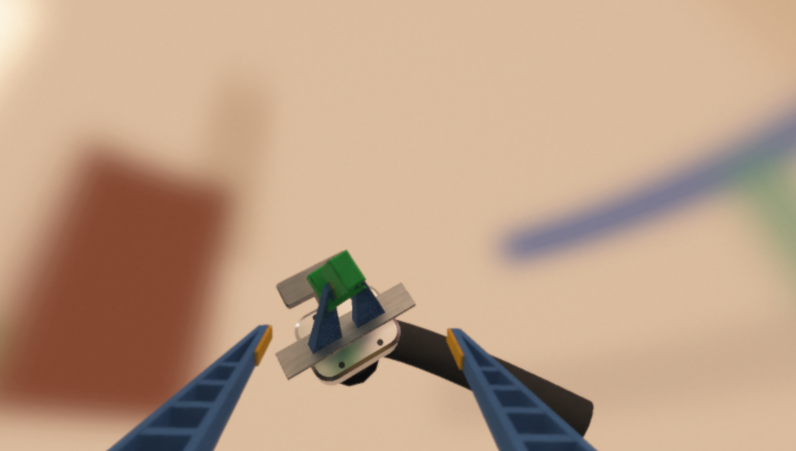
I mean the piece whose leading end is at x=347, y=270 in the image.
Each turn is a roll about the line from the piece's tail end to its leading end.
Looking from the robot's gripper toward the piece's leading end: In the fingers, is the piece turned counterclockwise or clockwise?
Clockwise
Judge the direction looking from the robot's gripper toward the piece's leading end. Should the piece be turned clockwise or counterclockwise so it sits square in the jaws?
Counterclockwise
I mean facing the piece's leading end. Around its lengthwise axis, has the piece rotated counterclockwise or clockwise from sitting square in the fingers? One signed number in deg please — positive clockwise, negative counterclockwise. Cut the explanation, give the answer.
-4.6
